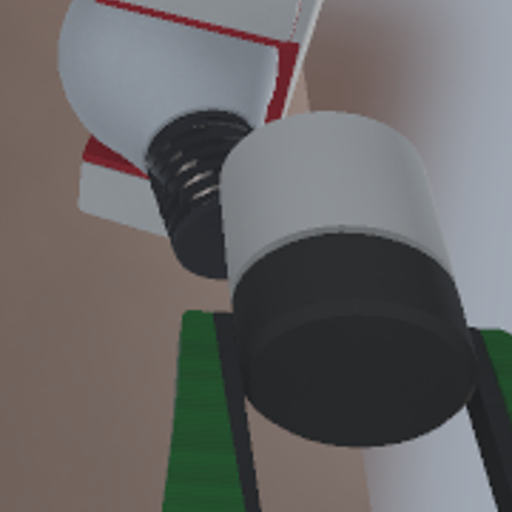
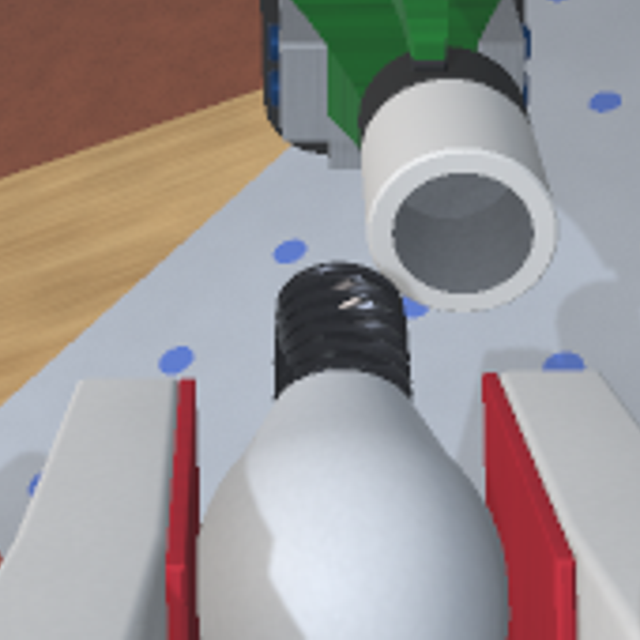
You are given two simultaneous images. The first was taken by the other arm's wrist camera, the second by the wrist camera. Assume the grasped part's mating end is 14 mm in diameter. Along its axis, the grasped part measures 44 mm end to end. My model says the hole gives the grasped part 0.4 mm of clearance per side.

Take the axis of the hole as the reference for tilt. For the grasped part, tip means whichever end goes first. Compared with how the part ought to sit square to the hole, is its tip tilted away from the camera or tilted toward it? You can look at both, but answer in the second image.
Toward it

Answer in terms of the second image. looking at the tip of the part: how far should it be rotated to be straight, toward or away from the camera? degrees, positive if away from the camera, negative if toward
+12°

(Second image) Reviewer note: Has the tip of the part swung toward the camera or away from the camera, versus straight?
The tip has swung 12° toward the camera.

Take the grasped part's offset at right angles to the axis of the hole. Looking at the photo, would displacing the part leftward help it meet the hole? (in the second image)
No

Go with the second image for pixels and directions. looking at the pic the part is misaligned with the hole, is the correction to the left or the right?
to the right

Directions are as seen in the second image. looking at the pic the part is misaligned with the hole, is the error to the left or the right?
to the left

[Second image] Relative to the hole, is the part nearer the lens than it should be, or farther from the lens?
Farther
